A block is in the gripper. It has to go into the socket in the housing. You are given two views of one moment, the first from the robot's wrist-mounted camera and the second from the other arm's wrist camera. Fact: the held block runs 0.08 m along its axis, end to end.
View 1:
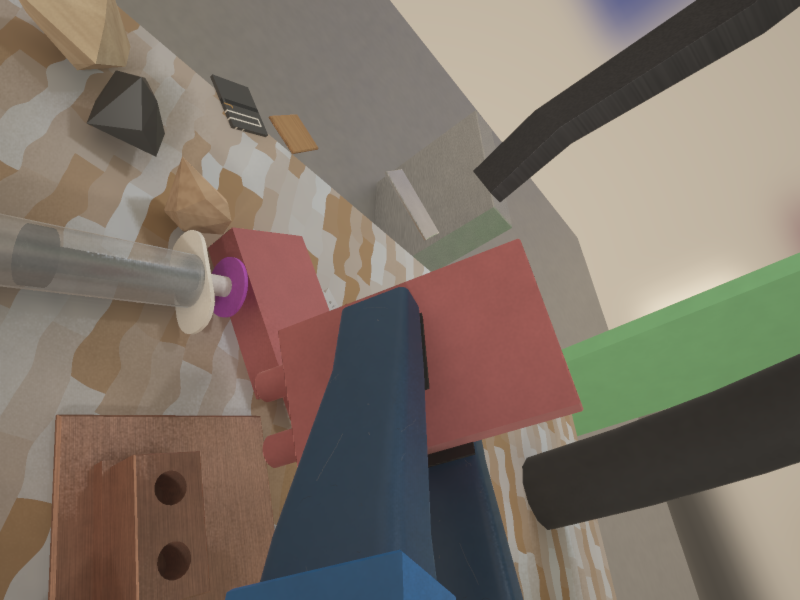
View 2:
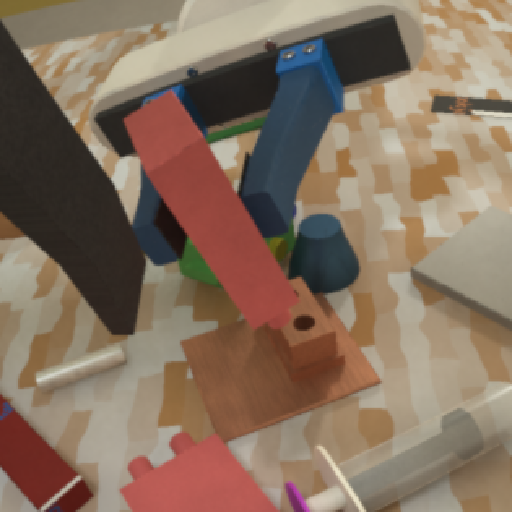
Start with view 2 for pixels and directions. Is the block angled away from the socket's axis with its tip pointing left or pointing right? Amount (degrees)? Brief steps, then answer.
Tip at (271, 304)
50 mm back along its center line: (206, 203)
If it were straight, that would be at (250, 184)
The difference has a component of 45.9 px left
At about 3.27 px/mm, that's 45.9 / 3.27 = 14.0 mm
Its rear end leans asin(14.0 / 50) = 16° that way, so its tip points right
Answer: Right, 16°
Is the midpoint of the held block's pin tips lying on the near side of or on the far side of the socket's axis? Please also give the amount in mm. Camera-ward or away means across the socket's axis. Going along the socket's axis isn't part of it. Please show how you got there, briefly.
View 2: tip at (271, 304), socket at (295, 309)
View 1: tip at (267, 419), socket at (172, 523)
Let g be the gap along the axis, d the offset away from view 2's camera, and s the offset to the right in view 2
s ≈ -8.8 mm
In view 2 it looks 2.8 mm out along the axis: 0.74 g + 0.67 d + 0.01 s = 2.8
In view 1 it looks -17.0 mm across the axis (down is positive): 0.9 d - 0.43 s = -17.0
Solving: g = 24.8 mm, d = -23.1 mm
Answer: Near side, 23.1 mm
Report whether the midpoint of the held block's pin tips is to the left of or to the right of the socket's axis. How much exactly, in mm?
Left, 8.8 mm
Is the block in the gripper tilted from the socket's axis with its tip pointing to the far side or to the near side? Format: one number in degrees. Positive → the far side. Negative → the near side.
3
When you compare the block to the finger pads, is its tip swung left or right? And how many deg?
0°
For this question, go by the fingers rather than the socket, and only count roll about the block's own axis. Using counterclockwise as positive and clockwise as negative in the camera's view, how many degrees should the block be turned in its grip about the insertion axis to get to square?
-28°
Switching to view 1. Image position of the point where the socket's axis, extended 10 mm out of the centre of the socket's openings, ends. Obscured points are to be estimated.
(193, 515)
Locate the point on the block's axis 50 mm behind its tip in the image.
(433, 363)
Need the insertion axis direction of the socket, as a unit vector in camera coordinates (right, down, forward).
[-0.76, 0.42, 0.49]
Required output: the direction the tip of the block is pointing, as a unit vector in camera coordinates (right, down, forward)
[-0.91, 0.34, 0.25]
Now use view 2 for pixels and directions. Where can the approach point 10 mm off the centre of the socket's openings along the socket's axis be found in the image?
(293, 290)
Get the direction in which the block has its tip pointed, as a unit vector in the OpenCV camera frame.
[0.33, 0.60, 0.73]
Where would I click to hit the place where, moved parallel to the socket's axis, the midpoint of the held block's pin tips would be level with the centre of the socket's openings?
(280, 352)
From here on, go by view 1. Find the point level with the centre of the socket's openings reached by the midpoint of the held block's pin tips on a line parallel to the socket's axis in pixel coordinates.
(215, 444)
